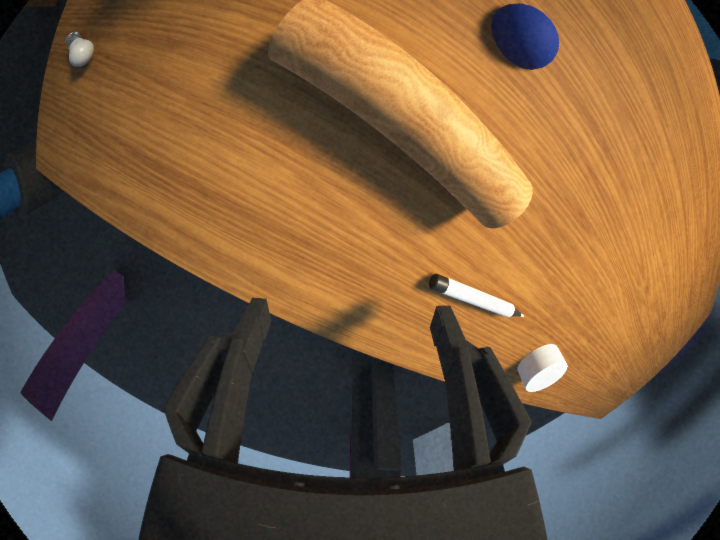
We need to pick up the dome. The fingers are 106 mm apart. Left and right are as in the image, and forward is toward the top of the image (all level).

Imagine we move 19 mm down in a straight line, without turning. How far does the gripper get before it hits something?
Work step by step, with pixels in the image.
Path of the gripper's tip: (350, 314) to (351, 295)
Height above the table: 42 mm to 23 mm
Nothing is in the way.
Answer: All the way
